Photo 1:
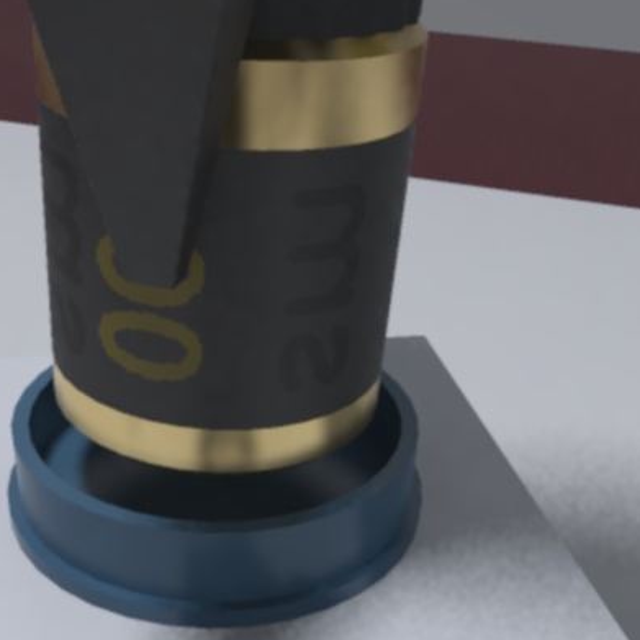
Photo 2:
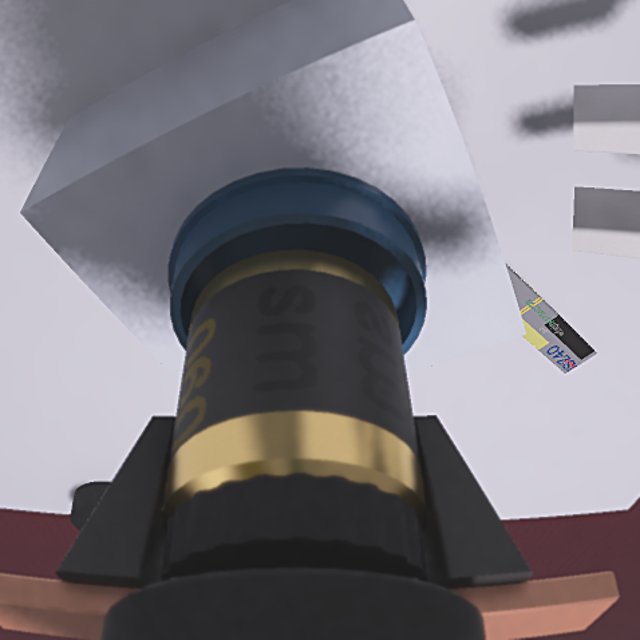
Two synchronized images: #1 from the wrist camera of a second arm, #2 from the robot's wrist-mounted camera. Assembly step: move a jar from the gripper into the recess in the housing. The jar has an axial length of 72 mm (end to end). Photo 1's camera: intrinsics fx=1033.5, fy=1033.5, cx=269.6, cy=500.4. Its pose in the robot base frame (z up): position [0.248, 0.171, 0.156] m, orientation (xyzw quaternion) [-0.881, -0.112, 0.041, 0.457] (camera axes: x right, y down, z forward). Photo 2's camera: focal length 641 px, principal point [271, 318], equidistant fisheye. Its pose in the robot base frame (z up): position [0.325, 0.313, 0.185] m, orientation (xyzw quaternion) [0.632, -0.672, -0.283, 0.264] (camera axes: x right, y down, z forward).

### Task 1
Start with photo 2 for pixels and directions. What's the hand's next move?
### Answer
It's lined up and straight, so guide it straight in.
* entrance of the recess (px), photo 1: [216, 411]
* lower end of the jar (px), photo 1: [216, 395]
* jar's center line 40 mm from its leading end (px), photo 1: [226, 150]
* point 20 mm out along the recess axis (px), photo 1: [217, 299]
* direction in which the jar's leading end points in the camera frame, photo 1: [-0.06, 0.82, 0.57]
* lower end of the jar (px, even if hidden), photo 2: [294, 326]
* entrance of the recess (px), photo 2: [298, 318]
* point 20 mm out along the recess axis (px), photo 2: [301, 378]
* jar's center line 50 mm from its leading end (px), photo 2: [294, 497]
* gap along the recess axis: 2 mm
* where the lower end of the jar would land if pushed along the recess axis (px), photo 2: [294, 319]
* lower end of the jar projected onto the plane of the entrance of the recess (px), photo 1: [216, 407]
